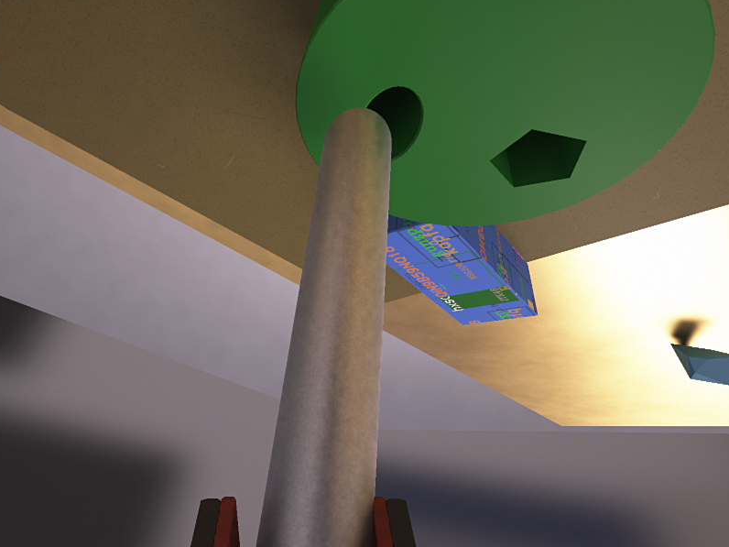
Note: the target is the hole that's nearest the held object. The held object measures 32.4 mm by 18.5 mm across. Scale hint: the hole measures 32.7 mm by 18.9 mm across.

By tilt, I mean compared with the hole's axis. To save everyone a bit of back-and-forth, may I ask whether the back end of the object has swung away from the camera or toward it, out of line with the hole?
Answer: Away
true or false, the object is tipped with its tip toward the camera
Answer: true
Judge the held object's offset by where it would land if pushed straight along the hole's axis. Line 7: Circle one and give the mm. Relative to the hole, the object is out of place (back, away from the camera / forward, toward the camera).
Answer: Forward, toward the camera, 9.5 mm
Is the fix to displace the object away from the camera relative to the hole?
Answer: Yes
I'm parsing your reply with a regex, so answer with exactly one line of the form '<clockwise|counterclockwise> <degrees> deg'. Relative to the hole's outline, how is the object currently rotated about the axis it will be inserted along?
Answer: counterclockwise 7 deg
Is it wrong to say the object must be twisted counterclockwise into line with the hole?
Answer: Yes
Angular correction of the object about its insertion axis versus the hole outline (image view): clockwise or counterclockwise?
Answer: clockwise
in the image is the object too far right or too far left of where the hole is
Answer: too far left
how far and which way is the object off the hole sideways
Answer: 8.6 mm left
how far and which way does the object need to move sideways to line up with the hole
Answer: 8.6 mm right
